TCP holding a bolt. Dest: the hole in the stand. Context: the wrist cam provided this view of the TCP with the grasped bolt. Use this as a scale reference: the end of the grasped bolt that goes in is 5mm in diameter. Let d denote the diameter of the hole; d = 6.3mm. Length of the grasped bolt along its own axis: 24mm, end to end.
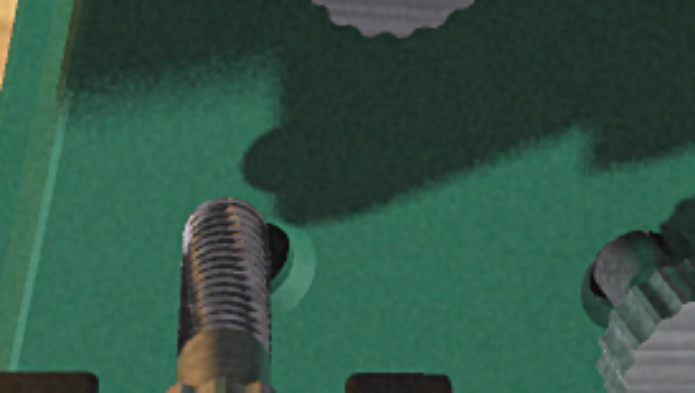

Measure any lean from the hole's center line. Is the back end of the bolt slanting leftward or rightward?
It slants leftward.
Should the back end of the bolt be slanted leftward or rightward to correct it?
It should be slanted rightward.
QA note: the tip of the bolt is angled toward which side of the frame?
Right
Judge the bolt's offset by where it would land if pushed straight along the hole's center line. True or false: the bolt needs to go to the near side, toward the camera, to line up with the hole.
False
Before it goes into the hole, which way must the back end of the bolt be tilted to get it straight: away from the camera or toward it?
The back end must be tilted 6° away from the camera.
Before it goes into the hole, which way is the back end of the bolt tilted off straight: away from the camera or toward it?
The back end is tilted 6° toward the camera.
